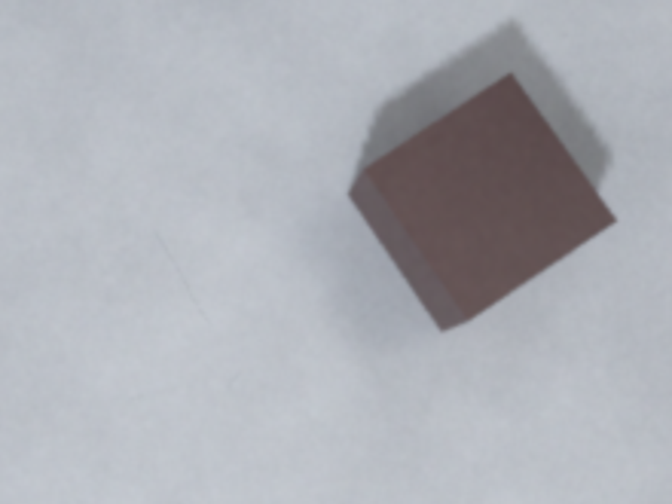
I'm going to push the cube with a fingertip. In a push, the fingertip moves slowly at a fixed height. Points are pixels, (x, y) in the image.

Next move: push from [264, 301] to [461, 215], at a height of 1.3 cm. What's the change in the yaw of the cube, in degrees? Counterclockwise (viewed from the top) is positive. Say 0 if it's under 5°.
0
